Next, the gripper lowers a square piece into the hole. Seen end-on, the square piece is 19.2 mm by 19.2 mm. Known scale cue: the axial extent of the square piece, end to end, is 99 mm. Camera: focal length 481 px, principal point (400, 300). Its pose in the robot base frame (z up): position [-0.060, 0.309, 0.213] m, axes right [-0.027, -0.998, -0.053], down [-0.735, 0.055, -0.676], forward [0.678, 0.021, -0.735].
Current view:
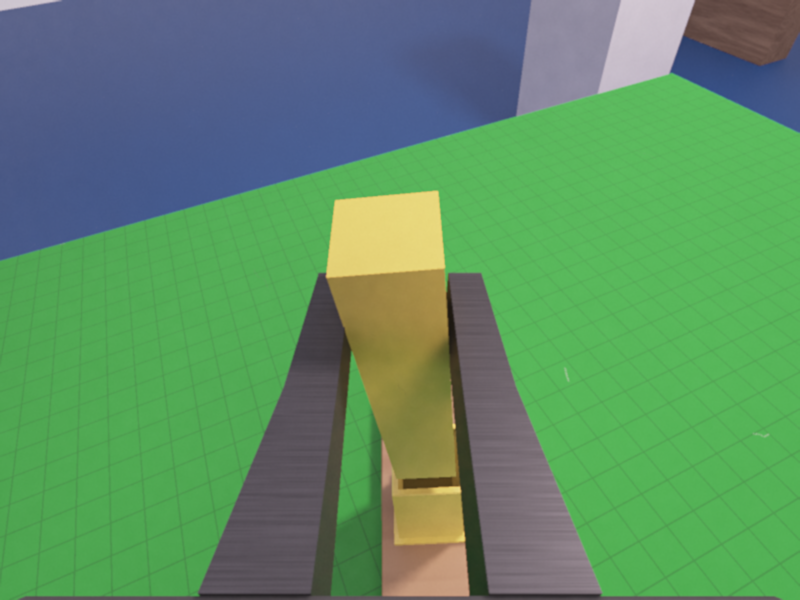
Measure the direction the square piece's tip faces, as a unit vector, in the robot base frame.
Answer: [0.07, -0.06, -1.00]

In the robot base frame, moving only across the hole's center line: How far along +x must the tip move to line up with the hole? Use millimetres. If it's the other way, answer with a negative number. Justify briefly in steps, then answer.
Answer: Move right ≈ 0.9 mm, along [-0.04, -1.00, 0.00]
Move farther from the camera ≈ 0.3 mm, along [1.00, -0.04, 0.00]
x: 0.9 × -0.04 + 0.3 × 1.0 = 0.3 mm
So: 0.3

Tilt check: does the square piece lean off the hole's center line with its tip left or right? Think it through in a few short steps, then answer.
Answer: Tip at (424, 448)
50 mm back along its center line: (411, 373)
If it were straight, that would be at (421, 361)
The difference has a component of 10.9 px left
At about 3.91 px/mm, that's 10.9 / 3.91 = 2.8 mm
Its rear end leans asin(2.8 / 50) = 3° that way, so its tip points right
So: Right

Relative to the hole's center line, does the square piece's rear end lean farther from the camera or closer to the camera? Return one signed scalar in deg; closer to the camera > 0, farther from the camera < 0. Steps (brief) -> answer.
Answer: If it were straight, the square piece would be seen about 25° from end-on
It's seen about 22° from end-on
Its rear end leans 25 - 22 = 3° closer to the camera, so its tip points farther from the camera
So: 3

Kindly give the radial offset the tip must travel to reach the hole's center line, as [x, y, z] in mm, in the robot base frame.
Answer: [0.2, -0.9, 0.0]

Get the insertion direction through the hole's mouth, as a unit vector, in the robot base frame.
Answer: [0.00, 0.00, -1.00]

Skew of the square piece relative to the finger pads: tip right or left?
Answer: Right
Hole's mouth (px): (427, 457)
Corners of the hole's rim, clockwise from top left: (396, 431), (454, 428), (461, 486), (398, 489)
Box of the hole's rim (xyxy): [396, 428, 461, 489]
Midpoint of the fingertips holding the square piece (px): (399, 290)
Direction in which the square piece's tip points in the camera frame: [0.11, 0.62, 0.78]
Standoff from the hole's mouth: 7.6 mm
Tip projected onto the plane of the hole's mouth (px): (425, 458)
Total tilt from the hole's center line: 5 degrees
